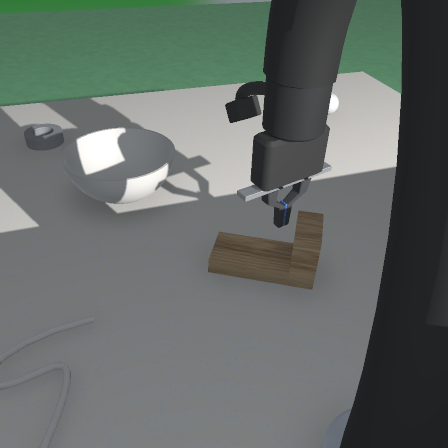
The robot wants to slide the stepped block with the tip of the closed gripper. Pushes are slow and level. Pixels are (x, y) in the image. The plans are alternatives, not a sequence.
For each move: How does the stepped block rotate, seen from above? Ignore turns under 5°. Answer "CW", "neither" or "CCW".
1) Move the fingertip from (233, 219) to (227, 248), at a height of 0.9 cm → CCW
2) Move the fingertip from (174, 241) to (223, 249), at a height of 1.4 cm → neither
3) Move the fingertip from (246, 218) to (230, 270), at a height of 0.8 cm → CCW
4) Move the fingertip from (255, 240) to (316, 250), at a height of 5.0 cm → CCW
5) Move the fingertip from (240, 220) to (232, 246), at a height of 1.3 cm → CCW
